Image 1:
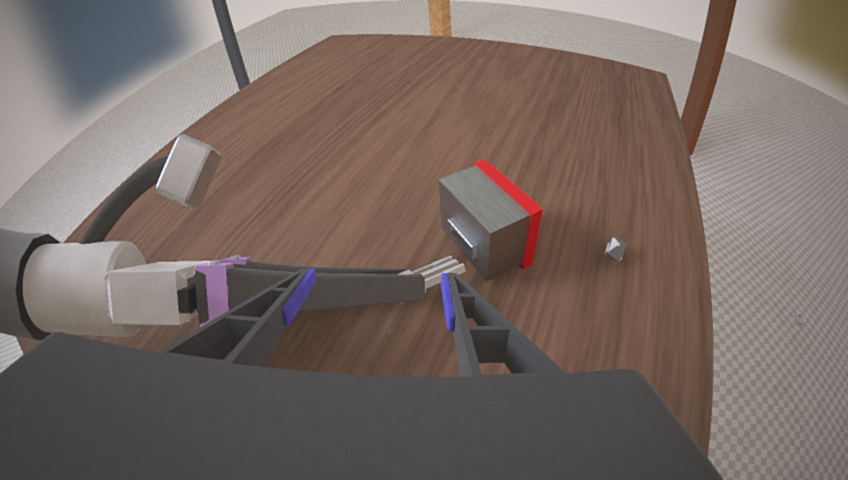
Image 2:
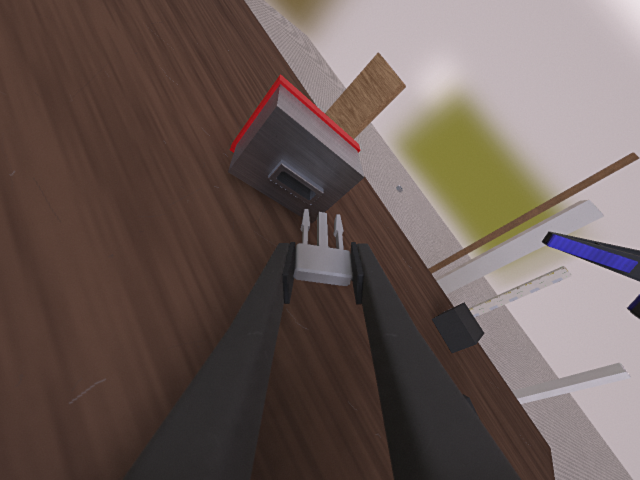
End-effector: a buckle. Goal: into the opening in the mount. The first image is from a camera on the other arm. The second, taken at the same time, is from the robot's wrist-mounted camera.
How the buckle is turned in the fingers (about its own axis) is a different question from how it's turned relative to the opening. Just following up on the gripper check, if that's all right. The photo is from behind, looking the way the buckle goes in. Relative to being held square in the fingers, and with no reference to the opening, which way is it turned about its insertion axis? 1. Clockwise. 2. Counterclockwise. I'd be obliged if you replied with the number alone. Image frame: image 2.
1
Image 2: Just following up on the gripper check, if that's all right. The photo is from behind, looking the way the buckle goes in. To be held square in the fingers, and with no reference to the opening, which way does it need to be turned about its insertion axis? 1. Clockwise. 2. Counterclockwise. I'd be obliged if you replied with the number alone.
2
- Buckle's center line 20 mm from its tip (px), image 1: (429, 275)
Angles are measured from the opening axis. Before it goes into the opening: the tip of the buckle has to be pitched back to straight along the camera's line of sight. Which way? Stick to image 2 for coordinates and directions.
Toward the lens
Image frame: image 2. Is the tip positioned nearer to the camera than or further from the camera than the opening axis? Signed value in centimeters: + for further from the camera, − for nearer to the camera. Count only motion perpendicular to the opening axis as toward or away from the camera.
1.1
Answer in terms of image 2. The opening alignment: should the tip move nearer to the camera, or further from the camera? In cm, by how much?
Nearer, 1.1 cm
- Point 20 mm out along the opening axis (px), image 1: (433, 251)
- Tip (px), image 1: (457, 263)
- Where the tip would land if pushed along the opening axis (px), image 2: (320, 201)
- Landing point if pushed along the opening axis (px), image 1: (474, 255)
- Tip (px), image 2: (321, 215)
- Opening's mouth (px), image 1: (459, 239)
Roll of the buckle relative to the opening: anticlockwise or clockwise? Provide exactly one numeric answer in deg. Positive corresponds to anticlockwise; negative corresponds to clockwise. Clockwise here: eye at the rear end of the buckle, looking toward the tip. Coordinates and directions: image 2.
29
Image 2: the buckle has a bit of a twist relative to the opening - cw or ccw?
ccw
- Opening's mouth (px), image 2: (296, 186)
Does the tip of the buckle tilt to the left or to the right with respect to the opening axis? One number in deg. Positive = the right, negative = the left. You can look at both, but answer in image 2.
2
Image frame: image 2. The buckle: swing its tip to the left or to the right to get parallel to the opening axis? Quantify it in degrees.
Left, 2°
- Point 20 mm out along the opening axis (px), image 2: (296, 209)
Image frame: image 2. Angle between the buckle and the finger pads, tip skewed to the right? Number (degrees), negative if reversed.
-1
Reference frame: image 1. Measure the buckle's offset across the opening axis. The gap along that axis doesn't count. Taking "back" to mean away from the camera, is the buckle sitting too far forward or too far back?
too far forward
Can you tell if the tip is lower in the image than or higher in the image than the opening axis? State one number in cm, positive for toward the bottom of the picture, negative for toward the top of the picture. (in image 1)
1.4
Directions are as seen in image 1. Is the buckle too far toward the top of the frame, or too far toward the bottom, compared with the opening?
Too far toward the bottom
